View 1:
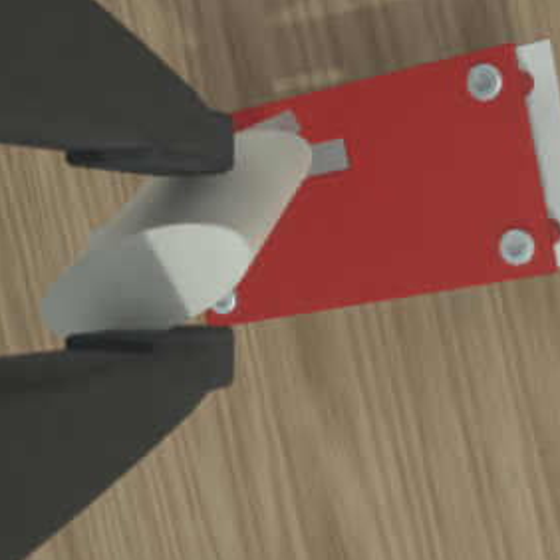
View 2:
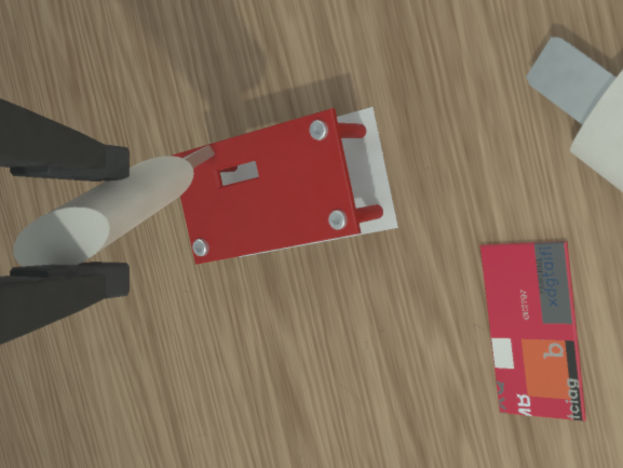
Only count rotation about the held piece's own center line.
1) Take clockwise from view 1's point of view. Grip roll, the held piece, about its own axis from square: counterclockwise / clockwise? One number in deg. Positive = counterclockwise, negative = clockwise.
+22
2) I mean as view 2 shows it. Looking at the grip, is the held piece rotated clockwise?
no
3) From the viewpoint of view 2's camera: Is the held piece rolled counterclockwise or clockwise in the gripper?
counterclockwise
